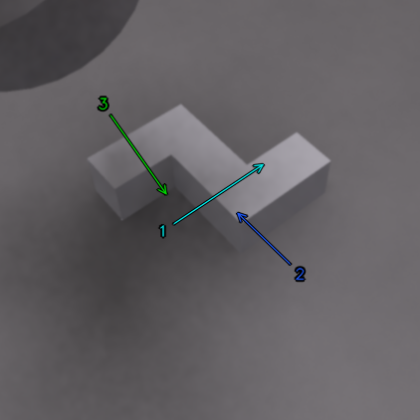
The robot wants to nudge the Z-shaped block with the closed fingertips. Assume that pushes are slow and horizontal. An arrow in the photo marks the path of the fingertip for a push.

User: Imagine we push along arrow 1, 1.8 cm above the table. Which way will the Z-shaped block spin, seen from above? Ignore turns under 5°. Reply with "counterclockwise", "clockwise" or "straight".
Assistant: counterclockwise
